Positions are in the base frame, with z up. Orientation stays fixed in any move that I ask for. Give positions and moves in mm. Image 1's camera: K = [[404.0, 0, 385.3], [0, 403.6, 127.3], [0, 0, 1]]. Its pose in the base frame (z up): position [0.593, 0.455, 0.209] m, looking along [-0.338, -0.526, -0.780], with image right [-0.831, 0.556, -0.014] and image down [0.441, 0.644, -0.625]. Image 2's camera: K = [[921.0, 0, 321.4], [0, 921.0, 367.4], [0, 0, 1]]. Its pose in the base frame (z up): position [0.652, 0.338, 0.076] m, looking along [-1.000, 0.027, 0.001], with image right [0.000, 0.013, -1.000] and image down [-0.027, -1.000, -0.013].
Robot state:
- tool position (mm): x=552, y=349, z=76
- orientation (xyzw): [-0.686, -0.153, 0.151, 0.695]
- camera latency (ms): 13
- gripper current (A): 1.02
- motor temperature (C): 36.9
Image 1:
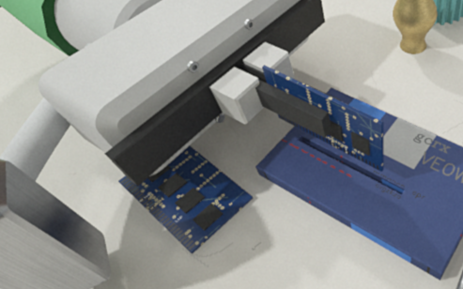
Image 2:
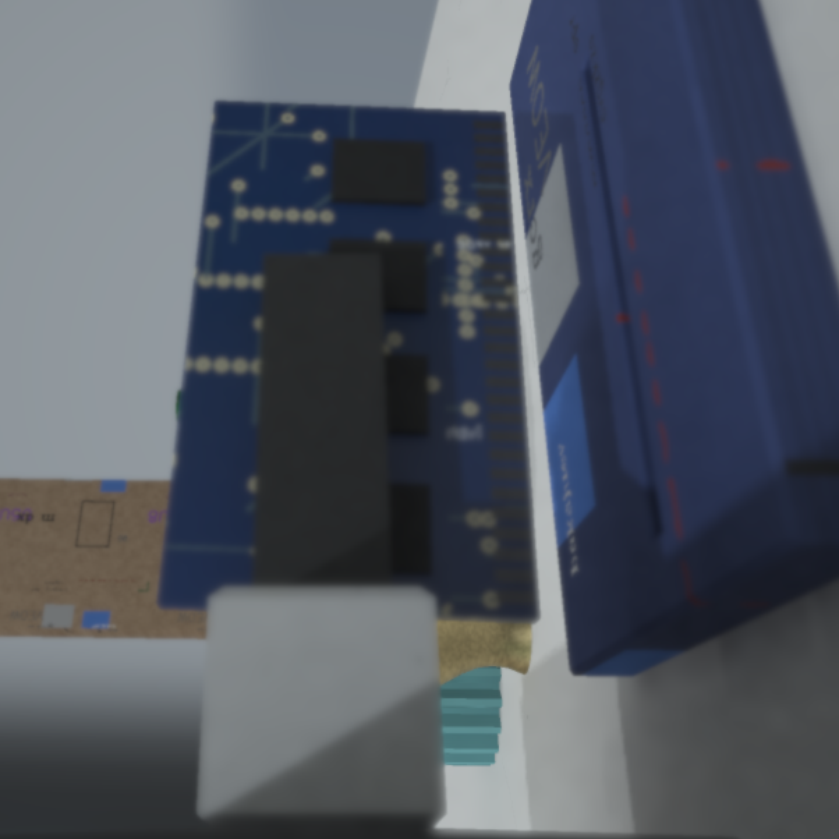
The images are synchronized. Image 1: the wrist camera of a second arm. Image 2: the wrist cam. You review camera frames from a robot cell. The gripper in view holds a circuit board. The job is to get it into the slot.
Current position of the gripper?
x=552, y=349, z=76
